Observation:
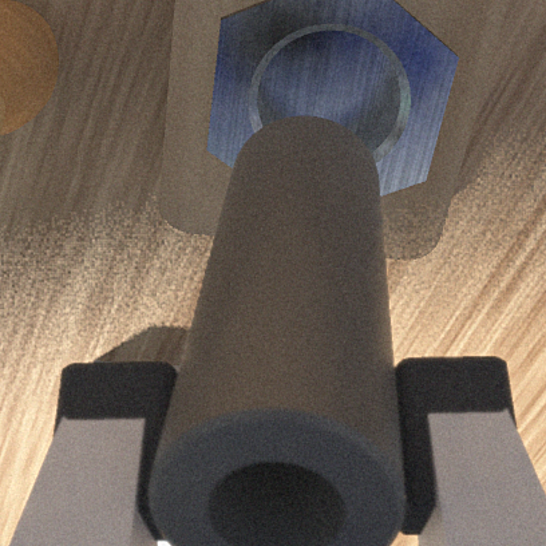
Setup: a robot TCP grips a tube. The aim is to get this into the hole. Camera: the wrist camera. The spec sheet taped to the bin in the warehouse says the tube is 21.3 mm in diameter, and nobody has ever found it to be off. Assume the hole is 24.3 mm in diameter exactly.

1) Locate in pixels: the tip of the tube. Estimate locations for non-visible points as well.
x=305, y=186
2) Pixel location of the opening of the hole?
x=329, y=105
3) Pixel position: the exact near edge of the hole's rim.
x=322, y=33
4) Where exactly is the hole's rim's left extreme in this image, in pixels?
x=257, y=113
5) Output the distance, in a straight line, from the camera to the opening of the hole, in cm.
14.5 cm
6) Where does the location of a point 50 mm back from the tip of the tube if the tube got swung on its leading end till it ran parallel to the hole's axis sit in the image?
x=321, y=424
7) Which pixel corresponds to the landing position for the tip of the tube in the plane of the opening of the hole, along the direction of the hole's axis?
x=300, y=118
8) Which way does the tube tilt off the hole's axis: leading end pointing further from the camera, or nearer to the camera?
further
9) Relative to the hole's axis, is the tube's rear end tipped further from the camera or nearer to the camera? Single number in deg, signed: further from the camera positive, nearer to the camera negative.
-2
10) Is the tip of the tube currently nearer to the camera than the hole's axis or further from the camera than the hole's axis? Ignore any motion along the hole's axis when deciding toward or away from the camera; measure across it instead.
further
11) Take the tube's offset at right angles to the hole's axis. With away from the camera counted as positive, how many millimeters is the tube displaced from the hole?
1.7 mm
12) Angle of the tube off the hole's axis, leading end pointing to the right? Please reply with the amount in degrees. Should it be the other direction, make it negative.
4
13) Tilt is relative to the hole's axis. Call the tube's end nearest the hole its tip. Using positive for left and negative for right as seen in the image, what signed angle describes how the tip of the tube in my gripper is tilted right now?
-4°
